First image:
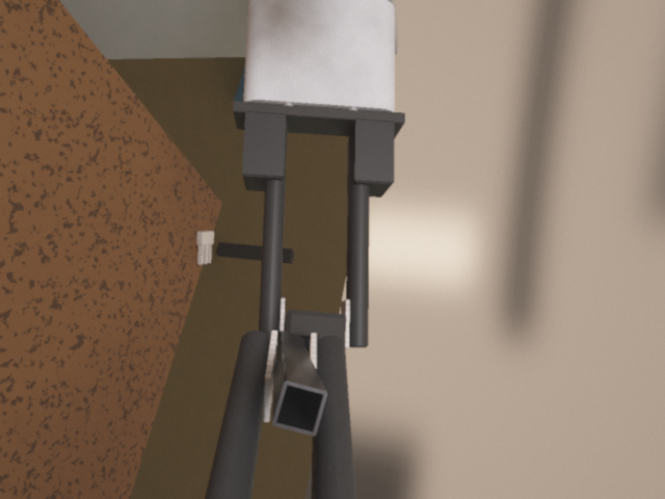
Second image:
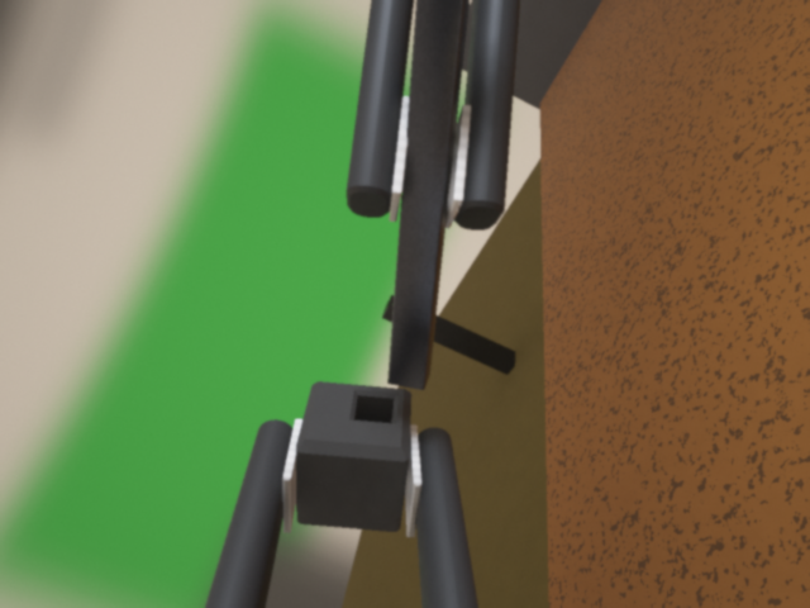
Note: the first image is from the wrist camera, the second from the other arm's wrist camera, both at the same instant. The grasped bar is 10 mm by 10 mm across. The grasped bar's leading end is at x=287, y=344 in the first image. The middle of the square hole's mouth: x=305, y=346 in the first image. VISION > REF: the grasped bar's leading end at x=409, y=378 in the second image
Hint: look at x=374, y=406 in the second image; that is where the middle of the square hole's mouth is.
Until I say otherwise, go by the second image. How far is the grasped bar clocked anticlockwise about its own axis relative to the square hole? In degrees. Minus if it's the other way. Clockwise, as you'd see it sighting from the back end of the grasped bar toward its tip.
-11

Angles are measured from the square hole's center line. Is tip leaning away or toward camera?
toward

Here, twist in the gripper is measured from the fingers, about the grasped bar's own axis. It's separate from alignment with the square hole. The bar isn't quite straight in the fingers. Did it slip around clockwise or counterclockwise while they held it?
It slipped around clockwise, 12 degrees.

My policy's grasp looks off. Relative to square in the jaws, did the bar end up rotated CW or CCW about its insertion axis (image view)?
CW

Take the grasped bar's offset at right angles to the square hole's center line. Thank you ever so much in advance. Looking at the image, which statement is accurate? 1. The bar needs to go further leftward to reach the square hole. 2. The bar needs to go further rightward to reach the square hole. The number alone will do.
1

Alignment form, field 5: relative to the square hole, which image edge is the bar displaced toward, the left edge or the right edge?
Right edge

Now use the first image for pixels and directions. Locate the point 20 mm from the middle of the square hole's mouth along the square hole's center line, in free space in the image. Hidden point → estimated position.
x=308, y=344

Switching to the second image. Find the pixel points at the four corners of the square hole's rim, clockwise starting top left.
x=357, y=392, x=394, y=395, x=392, y=420, x=354, y=417

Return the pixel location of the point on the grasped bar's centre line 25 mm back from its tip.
x=417, y=290

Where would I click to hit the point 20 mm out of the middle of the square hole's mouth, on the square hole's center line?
x=379, y=347

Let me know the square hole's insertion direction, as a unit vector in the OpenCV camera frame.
[-0.09, 0.85, 0.52]

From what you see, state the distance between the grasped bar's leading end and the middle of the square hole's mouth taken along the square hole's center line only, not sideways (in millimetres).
10.7

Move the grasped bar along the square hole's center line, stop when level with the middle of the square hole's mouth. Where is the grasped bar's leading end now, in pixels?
x=405, y=408

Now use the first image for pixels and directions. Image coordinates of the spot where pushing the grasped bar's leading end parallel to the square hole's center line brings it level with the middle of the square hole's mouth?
x=287, y=345

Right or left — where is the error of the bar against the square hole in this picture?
Left

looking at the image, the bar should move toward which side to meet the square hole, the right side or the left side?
the right side
